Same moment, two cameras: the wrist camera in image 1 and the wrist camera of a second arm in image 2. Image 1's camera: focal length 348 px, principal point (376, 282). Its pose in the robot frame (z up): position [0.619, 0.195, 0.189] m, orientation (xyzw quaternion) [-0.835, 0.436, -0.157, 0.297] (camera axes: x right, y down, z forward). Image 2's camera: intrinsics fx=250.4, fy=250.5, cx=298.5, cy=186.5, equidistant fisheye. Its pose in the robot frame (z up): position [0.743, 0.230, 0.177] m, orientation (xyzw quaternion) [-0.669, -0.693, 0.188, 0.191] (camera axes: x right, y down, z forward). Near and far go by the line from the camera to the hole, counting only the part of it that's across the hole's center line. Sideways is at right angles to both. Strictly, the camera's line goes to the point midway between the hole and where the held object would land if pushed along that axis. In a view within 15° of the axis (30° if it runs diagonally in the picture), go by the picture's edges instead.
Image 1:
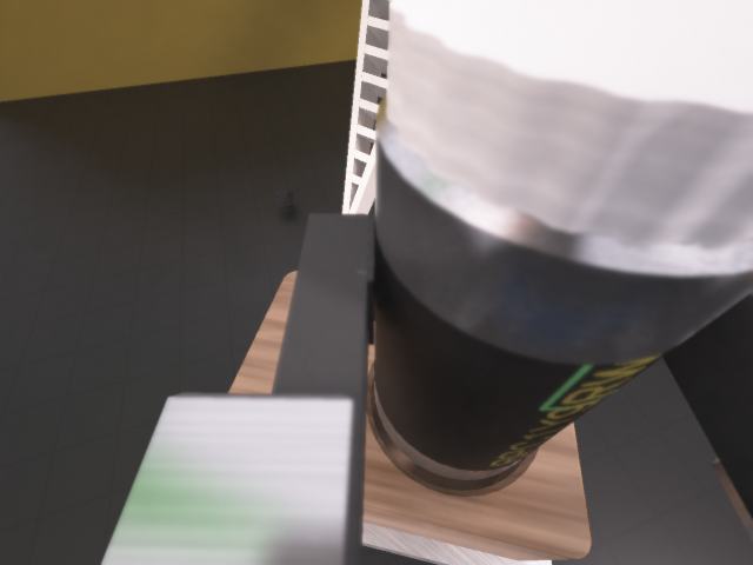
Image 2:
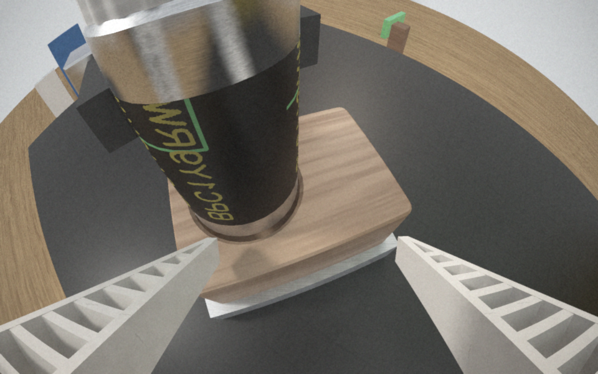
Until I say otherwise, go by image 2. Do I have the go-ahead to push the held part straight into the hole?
Yes. It's lined up and straight, so push it straight in.
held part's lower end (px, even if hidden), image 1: (453, 391)
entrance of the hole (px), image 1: (452, 395)
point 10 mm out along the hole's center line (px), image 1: (457, 384)
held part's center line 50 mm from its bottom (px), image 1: (488, 315)
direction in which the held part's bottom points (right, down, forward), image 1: [-0.01, 0.63, 0.77]
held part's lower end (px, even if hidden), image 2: (242, 185)
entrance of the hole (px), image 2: (243, 186)
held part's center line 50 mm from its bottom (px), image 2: (220, 115)
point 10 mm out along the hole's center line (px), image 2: (239, 176)
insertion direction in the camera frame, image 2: [-0.01, 0.52, 0.86]
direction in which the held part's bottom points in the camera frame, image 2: [-0.01, 0.52, 0.86]
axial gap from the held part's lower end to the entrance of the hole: 2.1 mm
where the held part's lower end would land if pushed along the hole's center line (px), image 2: (243, 187)
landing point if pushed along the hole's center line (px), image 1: (452, 393)
